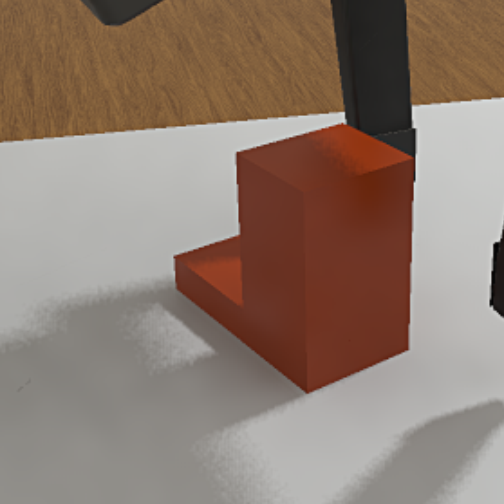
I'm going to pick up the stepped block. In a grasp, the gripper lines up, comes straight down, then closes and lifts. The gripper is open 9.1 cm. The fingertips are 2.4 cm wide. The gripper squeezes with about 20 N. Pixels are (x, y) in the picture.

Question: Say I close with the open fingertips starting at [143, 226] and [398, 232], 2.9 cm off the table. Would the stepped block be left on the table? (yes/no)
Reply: yes
